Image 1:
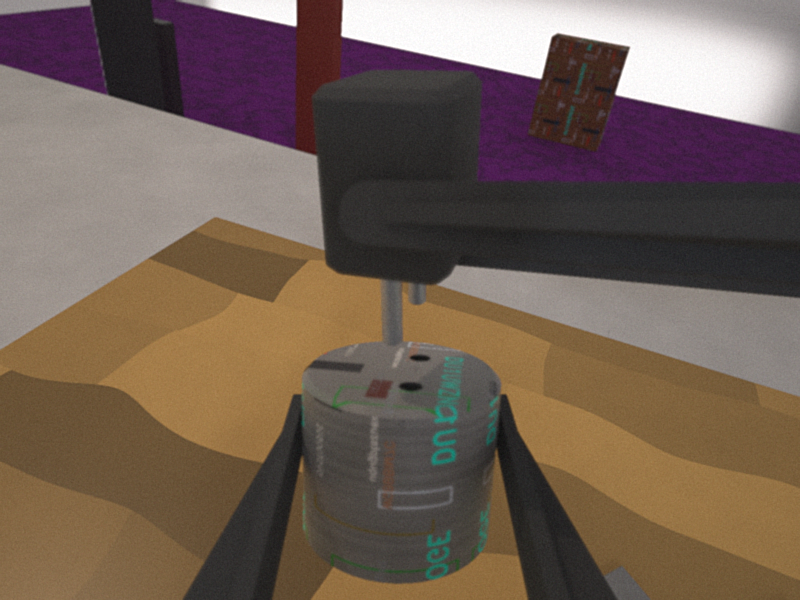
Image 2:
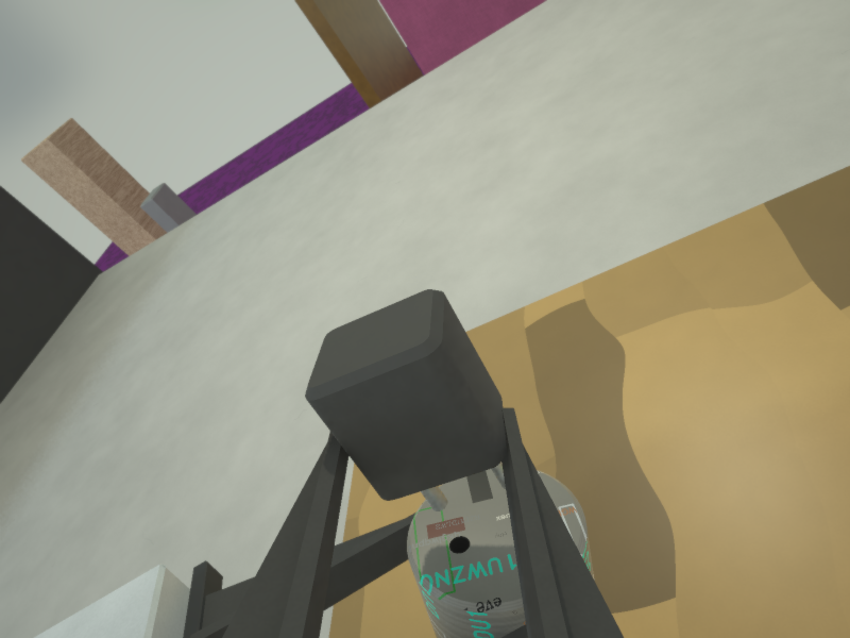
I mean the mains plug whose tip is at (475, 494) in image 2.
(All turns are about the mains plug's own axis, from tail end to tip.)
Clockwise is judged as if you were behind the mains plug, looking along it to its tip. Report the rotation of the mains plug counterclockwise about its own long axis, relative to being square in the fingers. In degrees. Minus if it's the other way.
-3.0
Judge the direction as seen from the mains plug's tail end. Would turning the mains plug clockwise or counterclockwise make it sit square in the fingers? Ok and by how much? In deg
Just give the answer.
3.0° counterclockwise
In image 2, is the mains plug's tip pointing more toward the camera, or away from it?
away
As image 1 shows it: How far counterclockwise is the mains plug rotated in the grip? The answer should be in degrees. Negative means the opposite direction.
-3.0
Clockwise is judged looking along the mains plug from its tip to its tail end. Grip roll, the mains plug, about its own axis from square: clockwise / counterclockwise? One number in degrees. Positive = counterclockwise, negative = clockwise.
3.0
